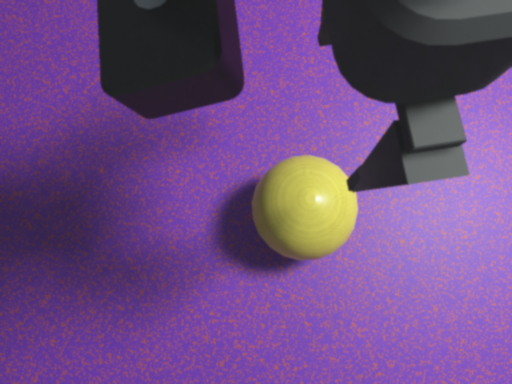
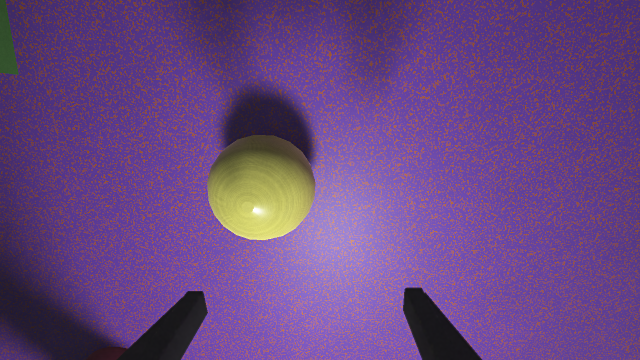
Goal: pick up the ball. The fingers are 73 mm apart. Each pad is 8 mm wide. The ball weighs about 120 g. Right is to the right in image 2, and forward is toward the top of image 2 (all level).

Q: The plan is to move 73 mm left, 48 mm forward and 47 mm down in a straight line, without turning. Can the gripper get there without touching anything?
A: Yes
